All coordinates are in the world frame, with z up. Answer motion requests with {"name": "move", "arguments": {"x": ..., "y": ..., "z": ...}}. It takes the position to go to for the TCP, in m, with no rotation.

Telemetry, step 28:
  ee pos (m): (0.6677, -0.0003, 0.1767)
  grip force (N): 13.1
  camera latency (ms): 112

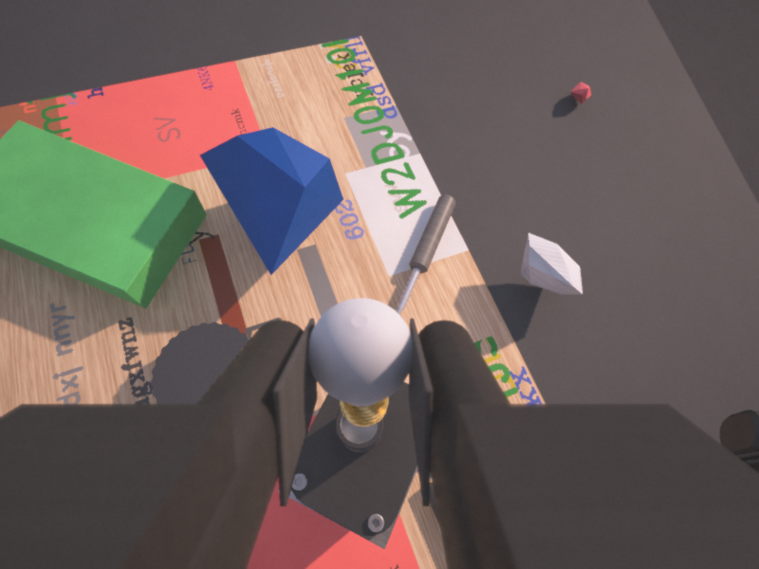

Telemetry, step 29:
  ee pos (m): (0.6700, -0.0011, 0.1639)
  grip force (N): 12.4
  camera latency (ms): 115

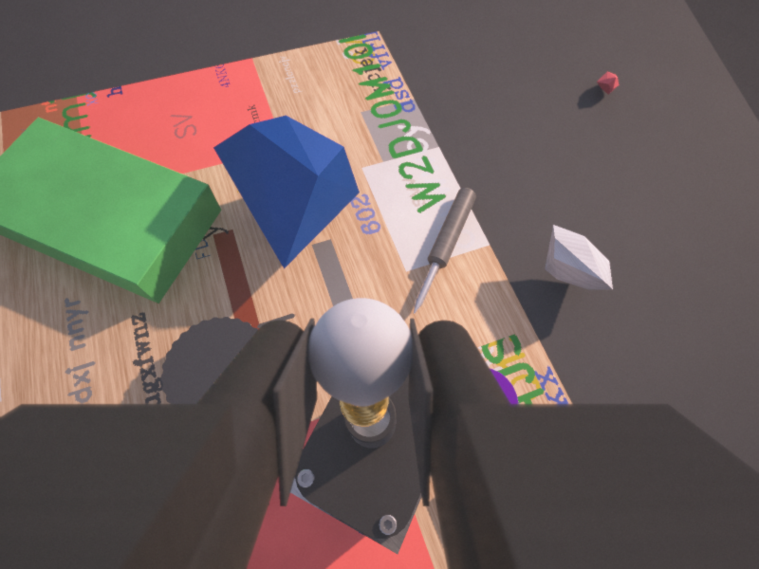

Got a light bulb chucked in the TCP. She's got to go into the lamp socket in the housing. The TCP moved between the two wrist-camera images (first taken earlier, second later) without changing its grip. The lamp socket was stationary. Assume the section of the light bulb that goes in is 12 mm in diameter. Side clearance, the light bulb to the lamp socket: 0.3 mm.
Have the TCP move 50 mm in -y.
{"name": "move", "arguments": {"x": 0.6700, "y": -0.0511, "z": 0.1639}}
